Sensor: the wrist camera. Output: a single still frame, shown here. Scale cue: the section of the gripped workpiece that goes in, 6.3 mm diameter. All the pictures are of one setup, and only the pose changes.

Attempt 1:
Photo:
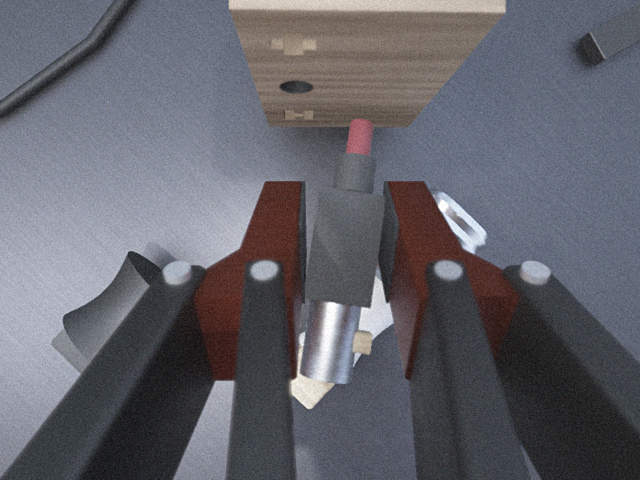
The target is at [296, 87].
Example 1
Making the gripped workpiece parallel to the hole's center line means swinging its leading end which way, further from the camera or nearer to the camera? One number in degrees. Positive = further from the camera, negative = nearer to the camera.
-5

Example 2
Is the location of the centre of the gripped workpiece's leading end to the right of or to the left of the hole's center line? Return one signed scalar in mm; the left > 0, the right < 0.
-16

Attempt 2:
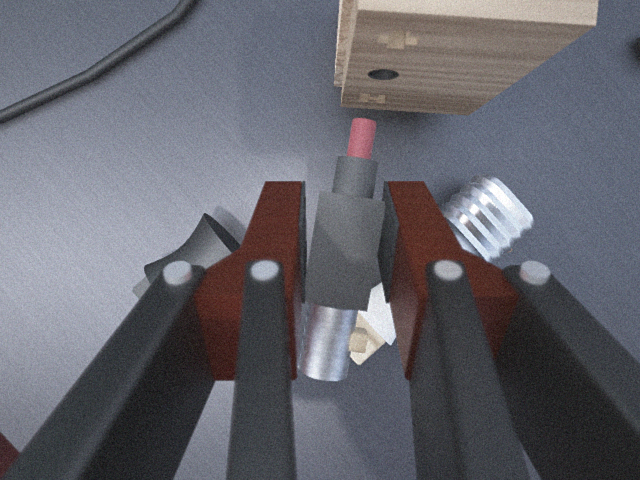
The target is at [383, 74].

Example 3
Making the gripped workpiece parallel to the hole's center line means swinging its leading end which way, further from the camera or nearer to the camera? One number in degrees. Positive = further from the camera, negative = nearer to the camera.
0

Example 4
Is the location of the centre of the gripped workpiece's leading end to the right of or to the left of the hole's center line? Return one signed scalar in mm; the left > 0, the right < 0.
4

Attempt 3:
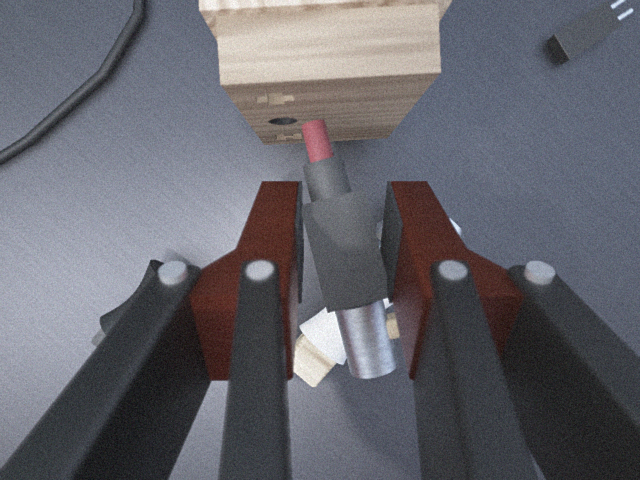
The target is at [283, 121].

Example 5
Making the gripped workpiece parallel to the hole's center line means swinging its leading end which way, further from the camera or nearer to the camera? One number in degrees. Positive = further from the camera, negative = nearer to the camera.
2

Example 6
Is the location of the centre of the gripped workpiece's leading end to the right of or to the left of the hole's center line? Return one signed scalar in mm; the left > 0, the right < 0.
-8

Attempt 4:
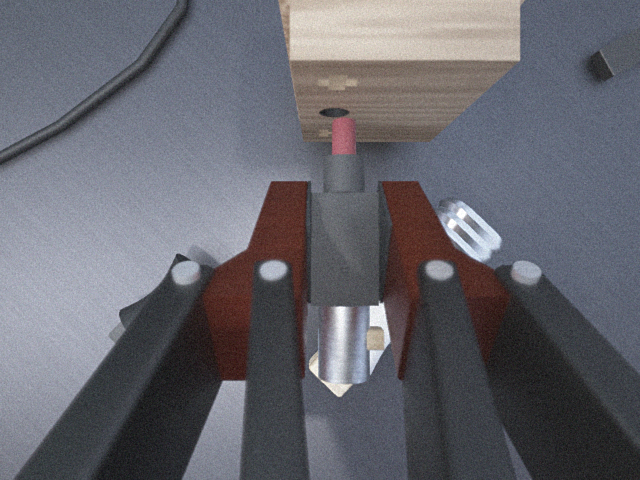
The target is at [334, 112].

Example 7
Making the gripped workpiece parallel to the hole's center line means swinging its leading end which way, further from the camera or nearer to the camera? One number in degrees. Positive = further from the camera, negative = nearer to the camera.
-3

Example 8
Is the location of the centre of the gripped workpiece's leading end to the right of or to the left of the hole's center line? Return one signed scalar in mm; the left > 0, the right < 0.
-3

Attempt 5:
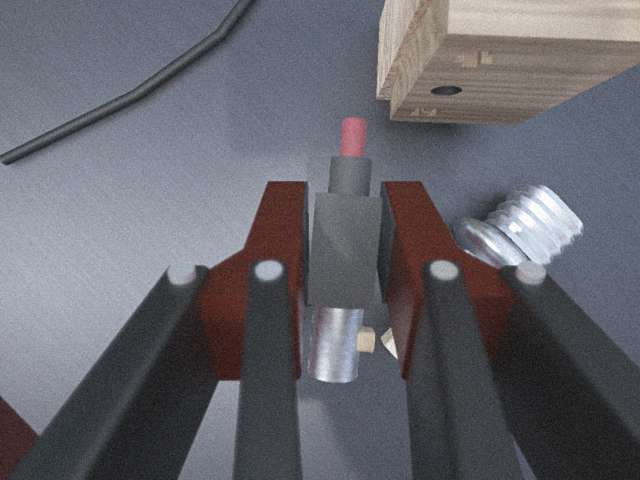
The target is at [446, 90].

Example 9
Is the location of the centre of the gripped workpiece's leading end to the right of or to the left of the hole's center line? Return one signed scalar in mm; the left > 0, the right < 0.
23

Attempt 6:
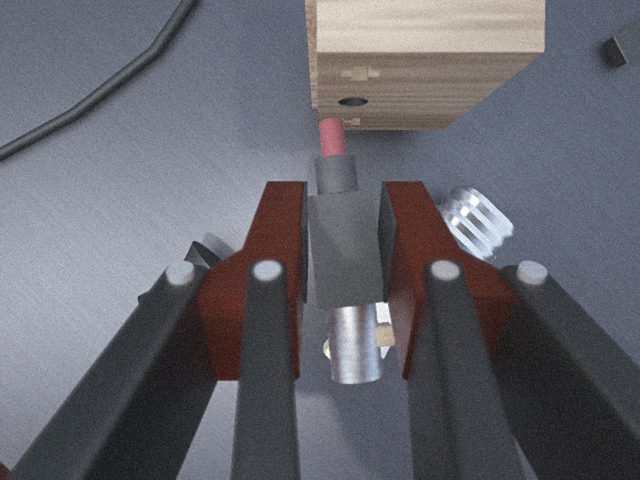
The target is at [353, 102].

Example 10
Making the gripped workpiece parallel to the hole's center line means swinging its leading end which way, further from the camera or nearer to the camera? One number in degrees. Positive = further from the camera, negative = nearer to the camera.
-4

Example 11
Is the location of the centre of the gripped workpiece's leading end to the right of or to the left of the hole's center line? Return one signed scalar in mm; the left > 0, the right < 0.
6

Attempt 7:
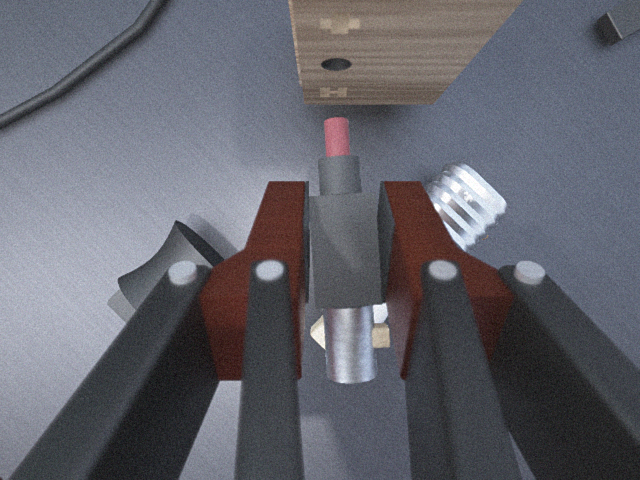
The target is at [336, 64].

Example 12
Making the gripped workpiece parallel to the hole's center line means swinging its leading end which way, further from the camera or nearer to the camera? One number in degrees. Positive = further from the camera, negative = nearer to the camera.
0

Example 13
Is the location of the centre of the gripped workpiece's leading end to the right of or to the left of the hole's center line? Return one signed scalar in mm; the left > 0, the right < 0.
0

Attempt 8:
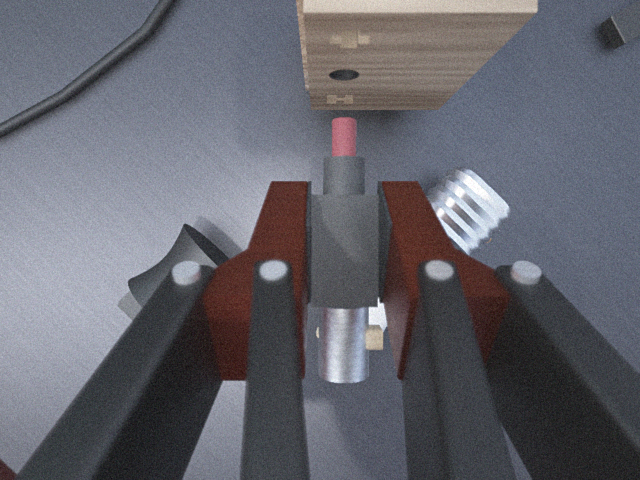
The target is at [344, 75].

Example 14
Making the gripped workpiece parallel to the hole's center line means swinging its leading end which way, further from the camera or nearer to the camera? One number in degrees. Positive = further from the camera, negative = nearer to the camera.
0

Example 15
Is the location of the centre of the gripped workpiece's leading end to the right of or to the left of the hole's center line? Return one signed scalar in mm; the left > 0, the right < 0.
0
